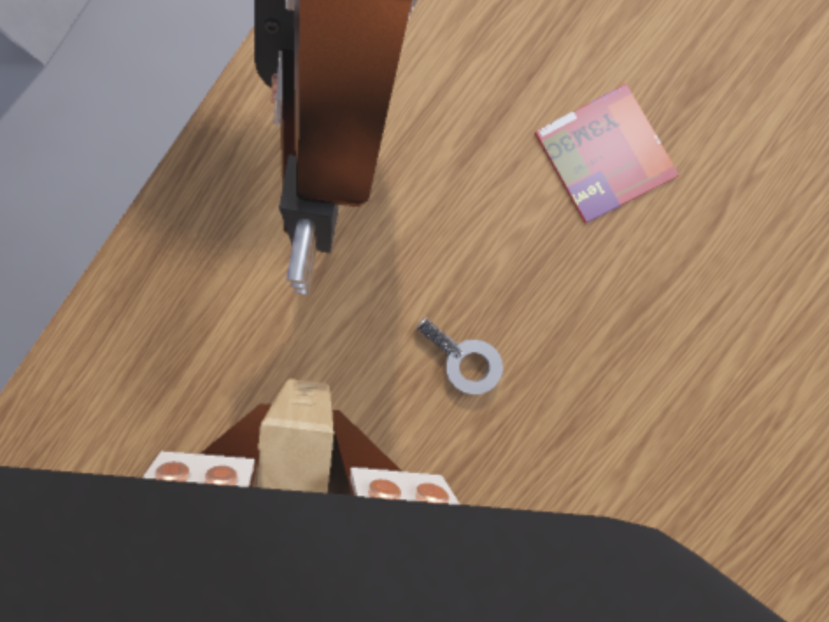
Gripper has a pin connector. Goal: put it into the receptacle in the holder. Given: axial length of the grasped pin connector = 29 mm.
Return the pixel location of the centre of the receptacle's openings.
(304, 393)
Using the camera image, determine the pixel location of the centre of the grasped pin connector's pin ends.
(298, 288)
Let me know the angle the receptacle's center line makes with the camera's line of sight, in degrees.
79°
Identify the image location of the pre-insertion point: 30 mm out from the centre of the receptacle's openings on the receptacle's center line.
(315, 290)
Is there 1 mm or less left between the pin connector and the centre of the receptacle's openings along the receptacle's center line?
no
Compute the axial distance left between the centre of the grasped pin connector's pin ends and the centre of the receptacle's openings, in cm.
3.0 cm
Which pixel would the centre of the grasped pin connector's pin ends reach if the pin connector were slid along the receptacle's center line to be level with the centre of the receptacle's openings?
(287, 393)
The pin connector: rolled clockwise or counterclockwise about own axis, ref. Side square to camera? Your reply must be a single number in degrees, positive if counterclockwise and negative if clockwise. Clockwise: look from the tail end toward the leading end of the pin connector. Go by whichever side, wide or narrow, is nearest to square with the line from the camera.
-6
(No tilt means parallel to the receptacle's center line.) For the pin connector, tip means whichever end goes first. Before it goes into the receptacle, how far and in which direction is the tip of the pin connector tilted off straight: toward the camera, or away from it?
3° toward the camera
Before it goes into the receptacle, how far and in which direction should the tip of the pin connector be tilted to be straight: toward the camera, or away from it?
3° away from the camera
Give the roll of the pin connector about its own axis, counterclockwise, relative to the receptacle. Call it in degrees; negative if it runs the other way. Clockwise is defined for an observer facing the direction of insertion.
-1
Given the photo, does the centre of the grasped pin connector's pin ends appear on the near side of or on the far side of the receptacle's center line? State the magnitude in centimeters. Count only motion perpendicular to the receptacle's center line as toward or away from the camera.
Can't tell exactly from this view: probably between 0.7 cm to the near side and 0.5 cm to the far side. A closer look or another angle would help.
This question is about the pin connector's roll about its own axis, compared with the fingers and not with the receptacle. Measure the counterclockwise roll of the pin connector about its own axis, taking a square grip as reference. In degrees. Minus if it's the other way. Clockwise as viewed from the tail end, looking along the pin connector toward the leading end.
-11
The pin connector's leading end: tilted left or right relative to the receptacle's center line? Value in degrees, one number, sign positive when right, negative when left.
-5
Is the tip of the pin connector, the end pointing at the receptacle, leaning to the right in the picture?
No
